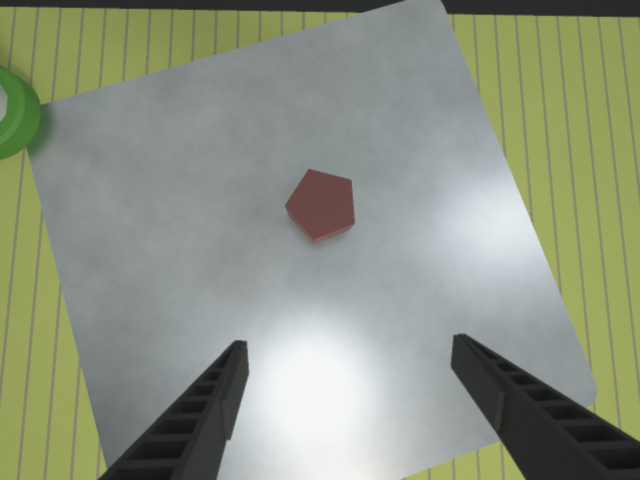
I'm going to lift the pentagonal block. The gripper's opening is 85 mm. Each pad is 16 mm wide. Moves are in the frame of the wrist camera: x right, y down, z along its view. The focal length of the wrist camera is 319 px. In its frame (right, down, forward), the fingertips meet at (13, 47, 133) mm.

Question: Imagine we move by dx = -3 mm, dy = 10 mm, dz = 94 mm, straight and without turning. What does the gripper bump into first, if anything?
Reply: Nothing

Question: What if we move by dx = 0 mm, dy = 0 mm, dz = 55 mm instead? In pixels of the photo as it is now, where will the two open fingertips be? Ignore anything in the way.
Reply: (269, 322) and (413, 318)

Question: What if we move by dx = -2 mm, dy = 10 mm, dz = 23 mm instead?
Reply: (254, 360) and (427, 355)
